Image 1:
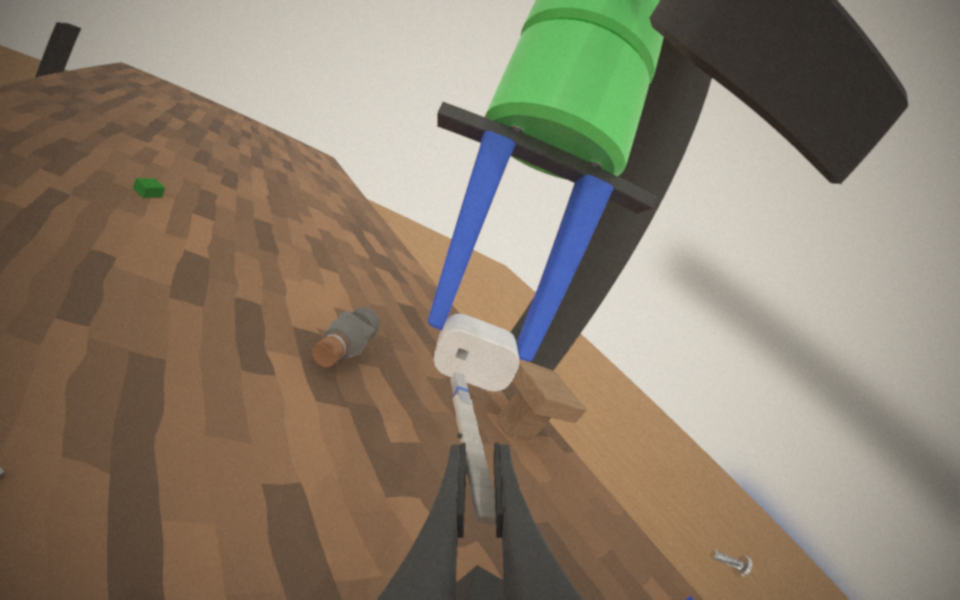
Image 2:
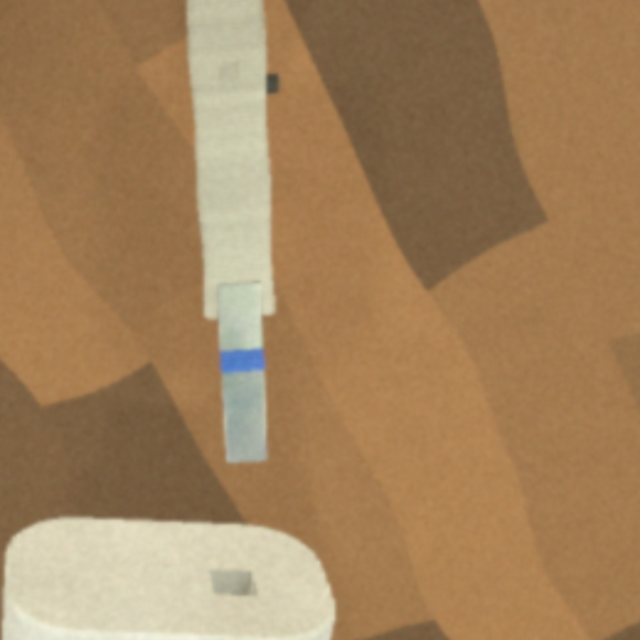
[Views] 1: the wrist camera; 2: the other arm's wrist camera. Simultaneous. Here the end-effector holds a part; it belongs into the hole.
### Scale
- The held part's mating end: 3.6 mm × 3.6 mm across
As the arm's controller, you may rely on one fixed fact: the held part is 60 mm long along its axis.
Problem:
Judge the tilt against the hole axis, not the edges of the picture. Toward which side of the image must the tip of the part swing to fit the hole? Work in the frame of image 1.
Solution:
Right
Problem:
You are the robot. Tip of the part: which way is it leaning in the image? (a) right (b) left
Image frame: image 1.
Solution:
b
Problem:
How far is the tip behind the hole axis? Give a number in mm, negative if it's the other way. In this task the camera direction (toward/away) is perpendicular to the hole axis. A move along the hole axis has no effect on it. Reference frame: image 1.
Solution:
2.8
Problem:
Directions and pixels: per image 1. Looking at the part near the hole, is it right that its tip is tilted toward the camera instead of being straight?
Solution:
Yes
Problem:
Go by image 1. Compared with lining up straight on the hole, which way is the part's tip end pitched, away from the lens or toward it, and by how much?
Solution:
Toward the lens, 3.0°
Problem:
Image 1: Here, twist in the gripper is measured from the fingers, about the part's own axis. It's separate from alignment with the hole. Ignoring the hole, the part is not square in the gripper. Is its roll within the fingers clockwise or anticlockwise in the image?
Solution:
Clockwise
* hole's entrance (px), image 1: (462,354)
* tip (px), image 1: (457,377)
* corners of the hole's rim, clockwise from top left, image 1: (458,347), (469,351), (465,360), (454,357)
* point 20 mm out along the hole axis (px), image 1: (459,381)
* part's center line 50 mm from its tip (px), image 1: (481,488)
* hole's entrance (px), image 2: (233,582)
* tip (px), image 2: (246,452)
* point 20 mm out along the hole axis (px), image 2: (263,384)
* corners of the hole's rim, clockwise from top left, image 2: (208,569), (252,570), (258,596), (213,594)
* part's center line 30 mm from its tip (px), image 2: (229,108)
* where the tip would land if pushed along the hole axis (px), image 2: (229,564)
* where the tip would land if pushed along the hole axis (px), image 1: (459,361)
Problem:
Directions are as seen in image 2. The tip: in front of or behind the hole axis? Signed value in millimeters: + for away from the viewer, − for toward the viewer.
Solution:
2.8
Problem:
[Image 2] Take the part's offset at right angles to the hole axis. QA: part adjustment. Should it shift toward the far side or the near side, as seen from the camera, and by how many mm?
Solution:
Near side, 2.8 mm
